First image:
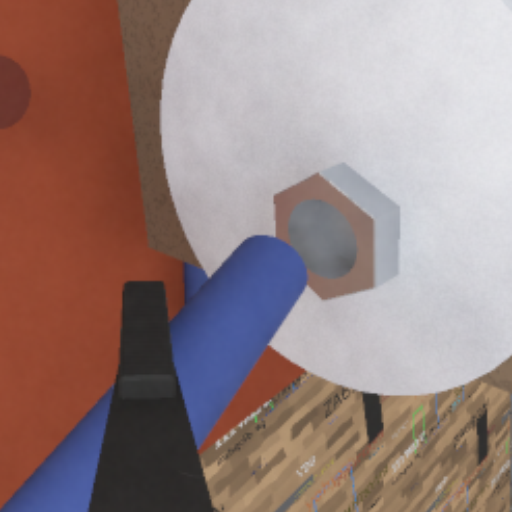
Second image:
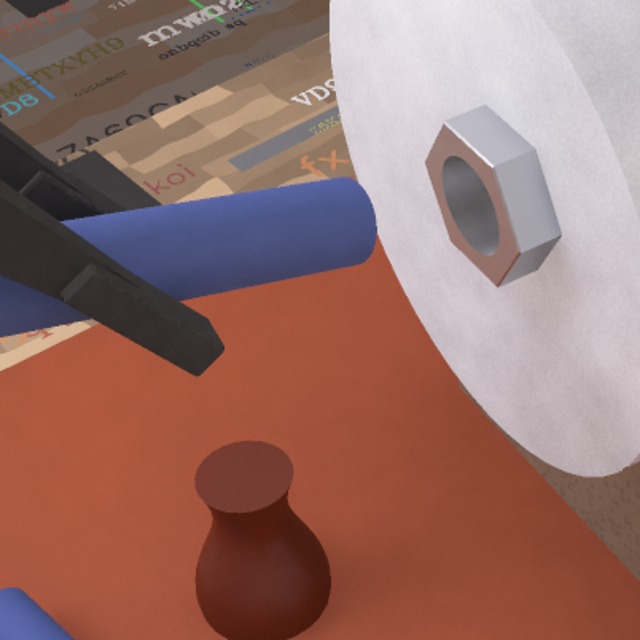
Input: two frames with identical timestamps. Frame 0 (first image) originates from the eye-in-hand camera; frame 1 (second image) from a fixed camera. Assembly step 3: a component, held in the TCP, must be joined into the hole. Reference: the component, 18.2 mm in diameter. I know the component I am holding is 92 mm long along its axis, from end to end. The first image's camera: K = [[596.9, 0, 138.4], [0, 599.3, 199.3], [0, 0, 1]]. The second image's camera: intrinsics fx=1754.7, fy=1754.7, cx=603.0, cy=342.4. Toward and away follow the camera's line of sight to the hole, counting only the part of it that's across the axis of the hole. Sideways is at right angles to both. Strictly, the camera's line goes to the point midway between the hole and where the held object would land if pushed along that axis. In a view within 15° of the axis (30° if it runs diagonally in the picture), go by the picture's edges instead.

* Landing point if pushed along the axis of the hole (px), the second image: (461, 174)
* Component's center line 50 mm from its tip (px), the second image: (131, 260)
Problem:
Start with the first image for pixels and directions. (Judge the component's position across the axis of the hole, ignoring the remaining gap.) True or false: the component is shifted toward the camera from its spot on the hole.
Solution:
True
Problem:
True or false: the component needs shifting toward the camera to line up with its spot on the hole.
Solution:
False
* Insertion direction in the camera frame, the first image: [0.80, -0.28, 0.53]
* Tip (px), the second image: (348, 221)
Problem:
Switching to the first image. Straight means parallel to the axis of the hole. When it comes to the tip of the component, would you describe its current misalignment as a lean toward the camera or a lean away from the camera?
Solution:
Away
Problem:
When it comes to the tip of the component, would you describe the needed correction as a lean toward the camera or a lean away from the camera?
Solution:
Toward
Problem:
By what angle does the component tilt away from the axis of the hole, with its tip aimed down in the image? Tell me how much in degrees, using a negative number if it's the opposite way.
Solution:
-16
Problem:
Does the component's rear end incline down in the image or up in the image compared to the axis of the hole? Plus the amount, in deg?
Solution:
Down, 16°
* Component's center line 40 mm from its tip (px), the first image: (186, 376)
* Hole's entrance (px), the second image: (470, 206)
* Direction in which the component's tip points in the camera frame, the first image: [0.55, -0.42, 0.72]
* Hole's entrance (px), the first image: (320, 239)
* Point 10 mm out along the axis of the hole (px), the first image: (296, 251)
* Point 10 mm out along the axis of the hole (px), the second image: (429, 223)
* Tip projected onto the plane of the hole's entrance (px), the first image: (340, 234)
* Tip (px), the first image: (270, 269)
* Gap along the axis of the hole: 27.0 mm
